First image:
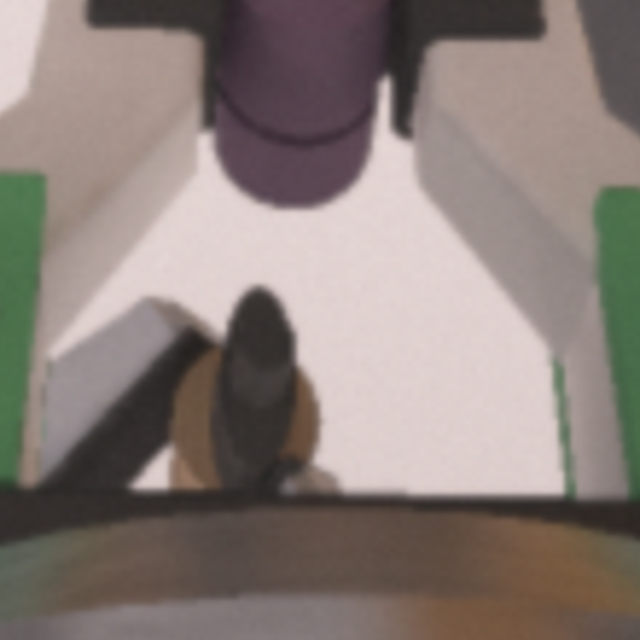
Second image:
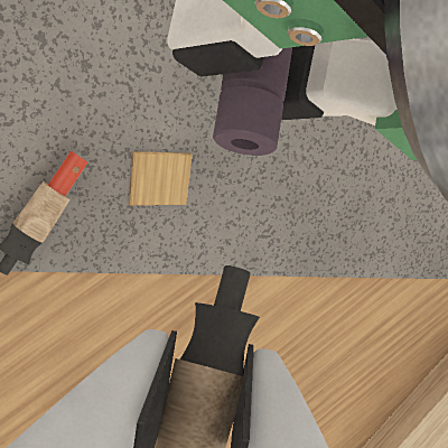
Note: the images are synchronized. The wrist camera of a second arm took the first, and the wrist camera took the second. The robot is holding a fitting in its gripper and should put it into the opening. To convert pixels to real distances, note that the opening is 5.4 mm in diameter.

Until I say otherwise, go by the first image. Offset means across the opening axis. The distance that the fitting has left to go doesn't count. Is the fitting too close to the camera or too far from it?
Too close
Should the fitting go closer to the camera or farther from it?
Farther
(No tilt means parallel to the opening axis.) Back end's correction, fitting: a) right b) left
a
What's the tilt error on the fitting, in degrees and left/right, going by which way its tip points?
3.0° right
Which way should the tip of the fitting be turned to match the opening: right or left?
Left
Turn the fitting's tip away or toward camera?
away
